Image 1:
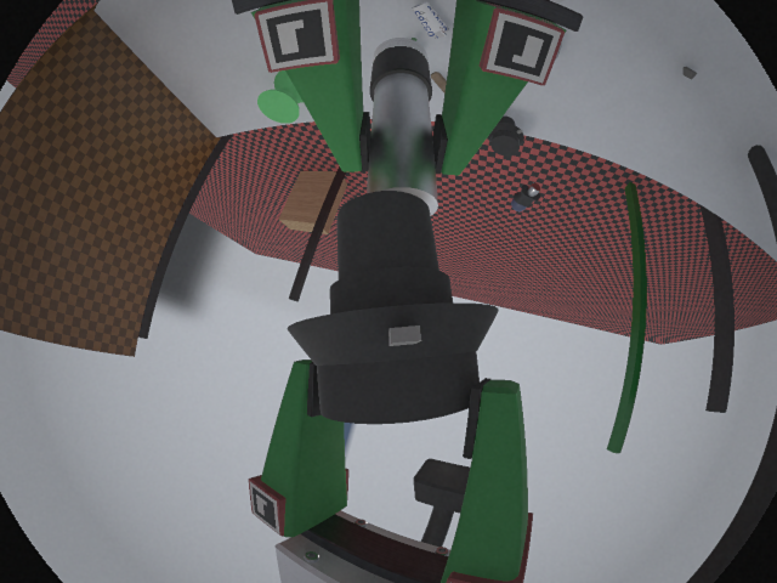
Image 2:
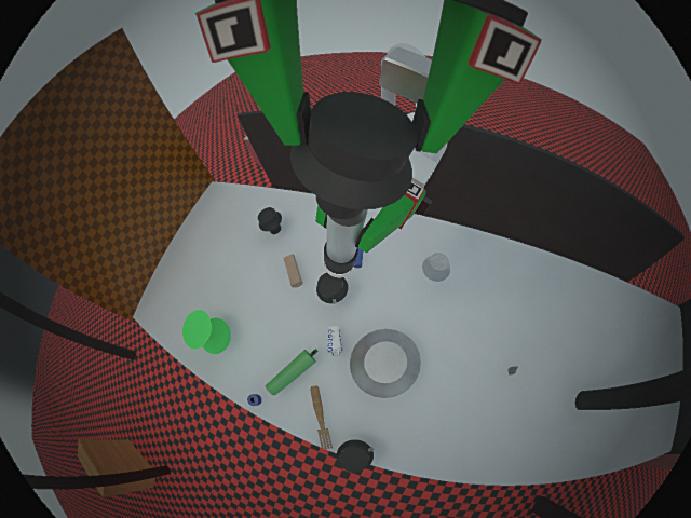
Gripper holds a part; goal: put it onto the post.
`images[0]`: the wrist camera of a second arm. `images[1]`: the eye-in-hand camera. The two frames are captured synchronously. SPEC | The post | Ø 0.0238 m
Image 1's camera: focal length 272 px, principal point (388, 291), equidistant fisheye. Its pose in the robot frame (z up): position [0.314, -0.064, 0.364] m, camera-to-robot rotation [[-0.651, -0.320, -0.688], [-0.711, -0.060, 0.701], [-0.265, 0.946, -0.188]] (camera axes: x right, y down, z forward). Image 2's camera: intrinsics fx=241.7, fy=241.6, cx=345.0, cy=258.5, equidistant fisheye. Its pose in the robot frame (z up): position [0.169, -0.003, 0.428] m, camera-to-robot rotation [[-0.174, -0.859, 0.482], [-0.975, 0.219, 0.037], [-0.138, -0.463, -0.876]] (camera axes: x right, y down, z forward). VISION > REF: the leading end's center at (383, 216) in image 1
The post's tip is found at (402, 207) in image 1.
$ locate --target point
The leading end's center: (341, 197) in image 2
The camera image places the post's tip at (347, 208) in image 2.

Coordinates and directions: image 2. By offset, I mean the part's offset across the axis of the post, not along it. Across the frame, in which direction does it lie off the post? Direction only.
left
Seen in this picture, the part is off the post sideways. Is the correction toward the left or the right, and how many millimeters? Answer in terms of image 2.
Toward the right, 4.6 mm
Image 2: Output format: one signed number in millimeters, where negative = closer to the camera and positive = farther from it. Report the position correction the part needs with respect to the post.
-4.1
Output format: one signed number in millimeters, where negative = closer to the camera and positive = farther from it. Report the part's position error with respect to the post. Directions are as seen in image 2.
4.1
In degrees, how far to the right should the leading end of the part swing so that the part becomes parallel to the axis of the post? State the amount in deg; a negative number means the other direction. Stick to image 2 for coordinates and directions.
6.7
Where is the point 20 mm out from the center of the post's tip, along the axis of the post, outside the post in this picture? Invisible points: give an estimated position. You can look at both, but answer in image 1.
(401, 264)
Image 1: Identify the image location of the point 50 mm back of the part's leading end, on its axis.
(398, 381)
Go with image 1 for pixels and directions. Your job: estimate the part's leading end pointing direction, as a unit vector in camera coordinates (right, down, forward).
[-0.09, -0.96, 0.25]
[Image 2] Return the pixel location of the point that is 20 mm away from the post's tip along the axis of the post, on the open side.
(350, 188)
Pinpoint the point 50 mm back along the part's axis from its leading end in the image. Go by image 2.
(362, 132)
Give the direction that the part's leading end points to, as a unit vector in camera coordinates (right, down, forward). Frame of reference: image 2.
[-0.19, 0.33, 0.92]
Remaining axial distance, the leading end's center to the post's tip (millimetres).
4.8 mm
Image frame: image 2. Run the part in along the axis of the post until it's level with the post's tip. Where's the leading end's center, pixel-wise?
(340, 201)
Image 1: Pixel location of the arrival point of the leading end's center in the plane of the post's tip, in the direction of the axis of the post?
(383, 204)
